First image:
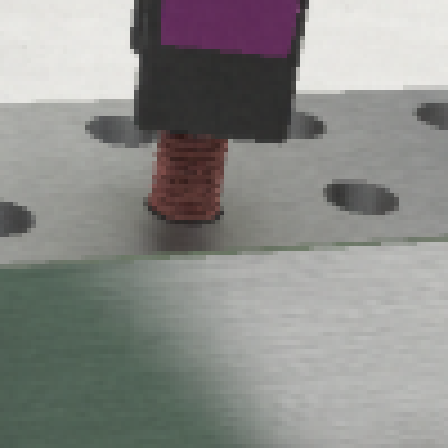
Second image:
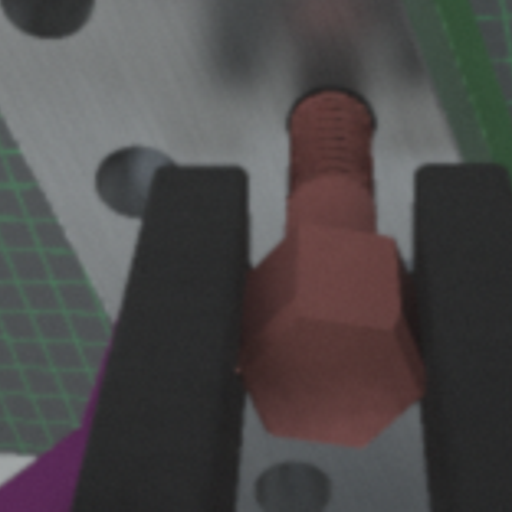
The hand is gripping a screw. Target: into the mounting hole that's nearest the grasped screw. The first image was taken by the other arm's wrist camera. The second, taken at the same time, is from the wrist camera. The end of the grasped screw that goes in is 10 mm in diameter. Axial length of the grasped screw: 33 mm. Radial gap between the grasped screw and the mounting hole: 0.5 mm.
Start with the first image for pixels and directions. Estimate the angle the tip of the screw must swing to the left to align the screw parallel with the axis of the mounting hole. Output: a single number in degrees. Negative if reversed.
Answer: 0
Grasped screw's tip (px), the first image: [184, 205]
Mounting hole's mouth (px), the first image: [183, 207]
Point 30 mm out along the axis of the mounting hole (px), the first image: [211, 5]
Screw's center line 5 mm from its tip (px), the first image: [188, 172]
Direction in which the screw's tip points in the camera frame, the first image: [-0.11, 0.94, 0.33]
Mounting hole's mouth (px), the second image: [331, 124]
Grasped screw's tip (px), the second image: [330, 125]
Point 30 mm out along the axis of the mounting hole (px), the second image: [334, 354]
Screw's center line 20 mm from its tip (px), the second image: [331, 263]
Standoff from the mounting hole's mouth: 0.02 cm
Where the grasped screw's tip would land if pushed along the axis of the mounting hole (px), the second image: [330, 124]
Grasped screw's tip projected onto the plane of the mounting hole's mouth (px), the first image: [183, 206]
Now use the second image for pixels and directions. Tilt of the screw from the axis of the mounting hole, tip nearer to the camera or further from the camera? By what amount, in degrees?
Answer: 0 deg
